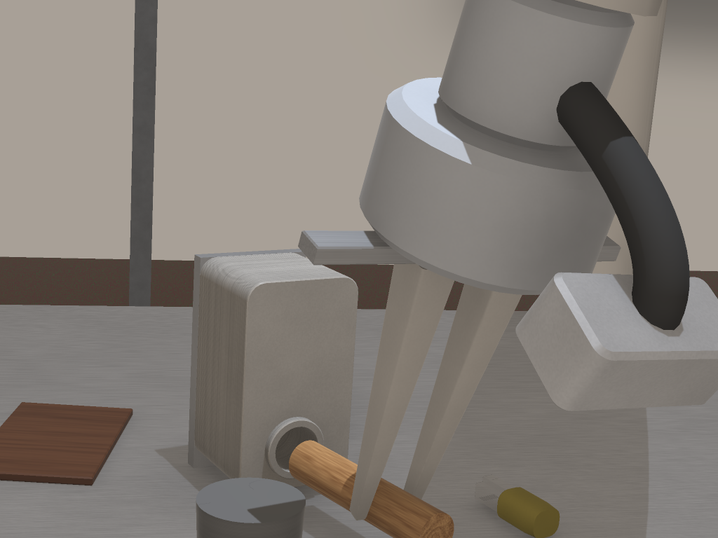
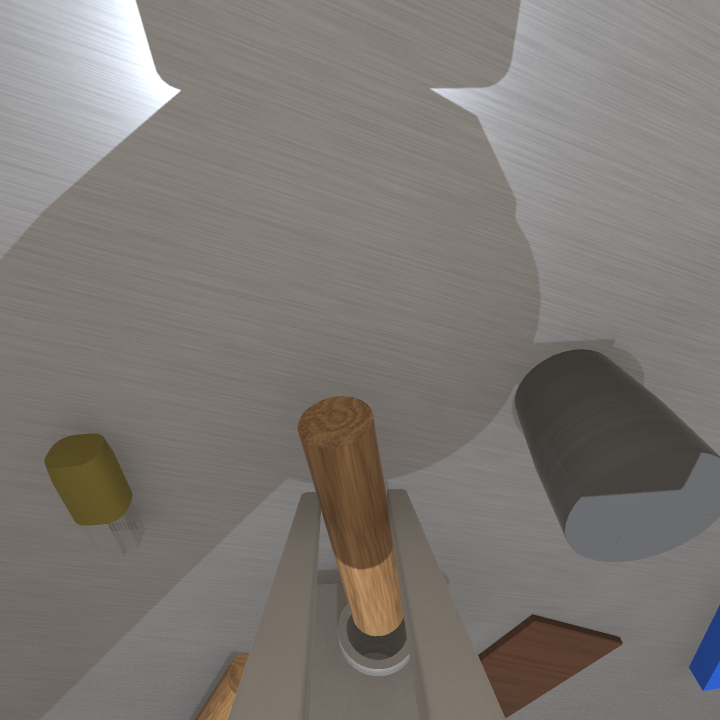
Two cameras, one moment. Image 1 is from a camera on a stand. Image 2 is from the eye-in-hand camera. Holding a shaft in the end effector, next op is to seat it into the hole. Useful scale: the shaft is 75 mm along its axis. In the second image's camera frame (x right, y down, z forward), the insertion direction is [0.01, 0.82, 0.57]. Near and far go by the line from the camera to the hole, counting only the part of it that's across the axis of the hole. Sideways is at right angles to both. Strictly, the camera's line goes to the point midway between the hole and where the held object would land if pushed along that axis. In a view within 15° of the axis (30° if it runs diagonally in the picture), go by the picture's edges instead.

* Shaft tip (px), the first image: [305, 460]
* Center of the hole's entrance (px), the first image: [296, 449]
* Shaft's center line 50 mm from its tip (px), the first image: [389, 508]
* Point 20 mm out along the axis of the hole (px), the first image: [321, 468]
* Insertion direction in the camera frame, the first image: [-0.51, -0.21, 0.83]
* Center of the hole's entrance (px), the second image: [377, 626]
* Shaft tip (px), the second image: [378, 608]
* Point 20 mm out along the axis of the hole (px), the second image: [378, 589]
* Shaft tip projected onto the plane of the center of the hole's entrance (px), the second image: [377, 622]
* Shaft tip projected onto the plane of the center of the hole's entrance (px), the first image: [296, 452]
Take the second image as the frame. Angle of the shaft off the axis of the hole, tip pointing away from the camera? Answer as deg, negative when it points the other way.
+1
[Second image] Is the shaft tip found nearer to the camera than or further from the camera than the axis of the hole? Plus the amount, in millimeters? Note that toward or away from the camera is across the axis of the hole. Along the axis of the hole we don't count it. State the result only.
Further, 1.3 mm
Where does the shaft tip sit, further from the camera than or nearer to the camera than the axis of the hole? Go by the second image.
Further
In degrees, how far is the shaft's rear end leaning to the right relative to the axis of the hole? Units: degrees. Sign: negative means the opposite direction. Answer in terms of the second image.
-8
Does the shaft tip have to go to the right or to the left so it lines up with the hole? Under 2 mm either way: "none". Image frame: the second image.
none
